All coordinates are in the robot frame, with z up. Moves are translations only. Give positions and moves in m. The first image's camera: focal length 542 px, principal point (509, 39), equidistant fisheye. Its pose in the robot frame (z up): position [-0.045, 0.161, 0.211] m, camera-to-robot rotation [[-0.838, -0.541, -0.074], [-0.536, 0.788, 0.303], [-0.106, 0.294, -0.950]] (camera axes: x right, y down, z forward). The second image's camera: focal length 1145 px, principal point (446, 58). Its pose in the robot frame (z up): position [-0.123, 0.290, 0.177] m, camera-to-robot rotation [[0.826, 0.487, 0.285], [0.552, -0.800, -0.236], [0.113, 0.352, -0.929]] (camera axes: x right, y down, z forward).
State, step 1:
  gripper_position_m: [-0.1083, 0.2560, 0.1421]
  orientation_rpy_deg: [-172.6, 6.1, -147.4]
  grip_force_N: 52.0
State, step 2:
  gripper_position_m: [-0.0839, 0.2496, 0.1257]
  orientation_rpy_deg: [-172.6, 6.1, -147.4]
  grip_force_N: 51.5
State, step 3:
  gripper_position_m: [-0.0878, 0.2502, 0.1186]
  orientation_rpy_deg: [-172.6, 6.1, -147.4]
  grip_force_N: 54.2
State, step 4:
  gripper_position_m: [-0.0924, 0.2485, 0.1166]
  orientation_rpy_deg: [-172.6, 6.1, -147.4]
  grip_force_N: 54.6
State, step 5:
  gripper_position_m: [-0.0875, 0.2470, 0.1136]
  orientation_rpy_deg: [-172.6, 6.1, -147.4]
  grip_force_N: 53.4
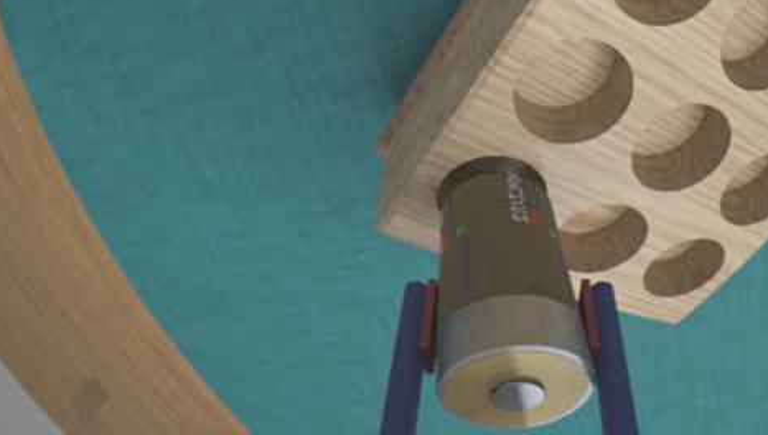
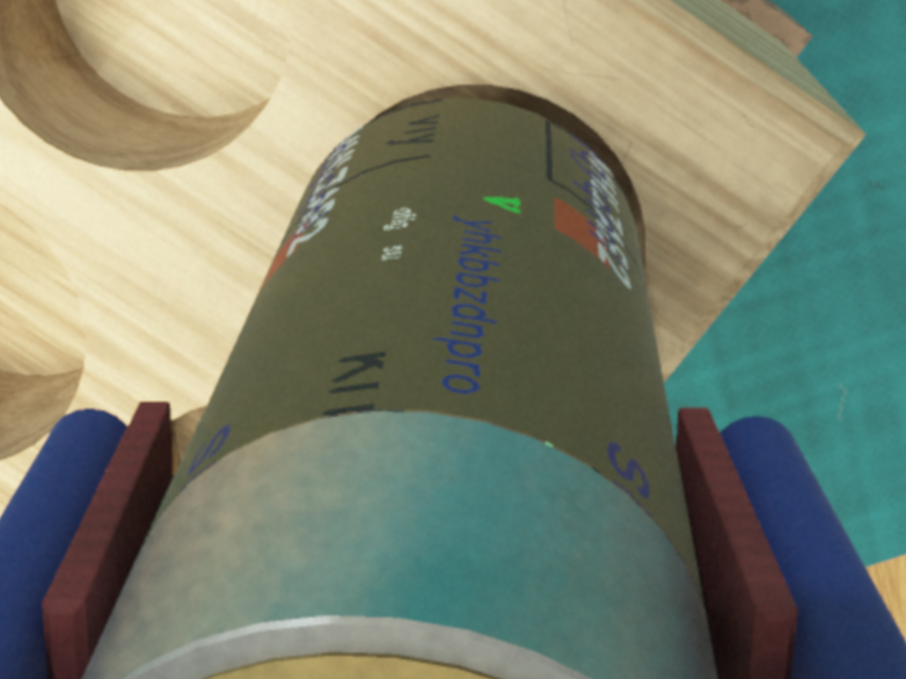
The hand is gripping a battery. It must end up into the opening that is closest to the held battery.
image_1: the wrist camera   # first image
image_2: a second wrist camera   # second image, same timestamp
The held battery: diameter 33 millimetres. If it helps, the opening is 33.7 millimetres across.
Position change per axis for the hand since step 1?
[0.0208, -0.0090, -0.0285]

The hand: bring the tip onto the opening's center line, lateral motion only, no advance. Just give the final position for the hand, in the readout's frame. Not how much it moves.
[-0.0861, 0.2463, 0.1140]
